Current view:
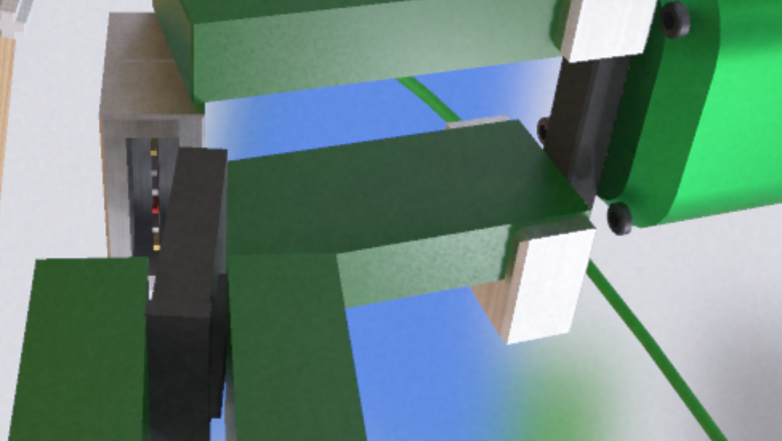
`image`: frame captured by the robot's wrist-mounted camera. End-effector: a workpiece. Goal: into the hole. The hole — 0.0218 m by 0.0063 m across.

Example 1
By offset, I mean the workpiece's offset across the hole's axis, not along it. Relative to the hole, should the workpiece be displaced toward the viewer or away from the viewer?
Away from the viewer
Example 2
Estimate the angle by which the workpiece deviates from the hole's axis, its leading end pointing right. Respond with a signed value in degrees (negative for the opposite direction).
6
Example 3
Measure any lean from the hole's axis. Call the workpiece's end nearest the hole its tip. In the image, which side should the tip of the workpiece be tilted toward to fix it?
Left
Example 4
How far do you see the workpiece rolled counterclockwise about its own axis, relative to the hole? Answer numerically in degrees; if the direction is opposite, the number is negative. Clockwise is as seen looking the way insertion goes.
0
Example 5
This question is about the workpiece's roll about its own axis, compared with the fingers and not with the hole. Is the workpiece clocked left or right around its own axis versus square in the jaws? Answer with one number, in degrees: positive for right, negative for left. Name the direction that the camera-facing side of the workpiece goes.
0
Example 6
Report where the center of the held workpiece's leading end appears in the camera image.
[203, 217]
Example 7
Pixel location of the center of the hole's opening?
[154, 209]
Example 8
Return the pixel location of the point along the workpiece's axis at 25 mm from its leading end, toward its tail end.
[180, 380]
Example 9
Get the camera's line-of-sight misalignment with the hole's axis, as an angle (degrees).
40°
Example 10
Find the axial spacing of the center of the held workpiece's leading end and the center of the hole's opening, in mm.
5.3 mm
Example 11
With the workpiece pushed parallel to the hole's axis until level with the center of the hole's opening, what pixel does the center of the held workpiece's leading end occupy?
[202, 189]
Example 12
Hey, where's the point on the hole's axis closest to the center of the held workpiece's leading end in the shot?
[154, 238]
